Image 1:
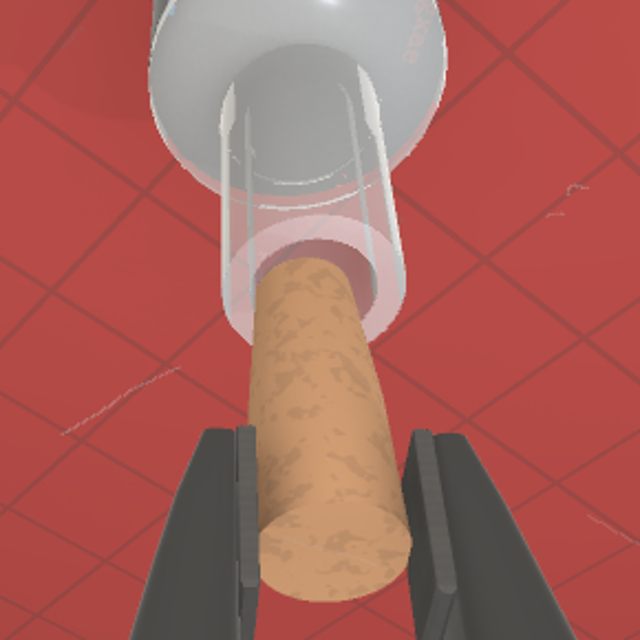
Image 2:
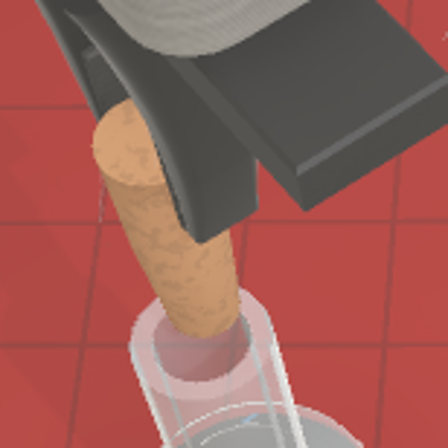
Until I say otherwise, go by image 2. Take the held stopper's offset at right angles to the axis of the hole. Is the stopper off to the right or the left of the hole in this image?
The right

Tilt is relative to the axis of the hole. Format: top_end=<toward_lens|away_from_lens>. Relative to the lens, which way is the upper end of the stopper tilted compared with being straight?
top_end=toward_lens

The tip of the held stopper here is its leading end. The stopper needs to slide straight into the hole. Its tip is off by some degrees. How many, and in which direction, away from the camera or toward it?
2 degrees, away from the camera.

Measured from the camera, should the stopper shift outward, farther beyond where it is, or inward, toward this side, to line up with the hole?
Inward

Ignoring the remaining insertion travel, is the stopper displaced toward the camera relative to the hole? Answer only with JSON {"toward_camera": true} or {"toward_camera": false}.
{"toward_camera": false}

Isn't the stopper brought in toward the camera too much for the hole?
No
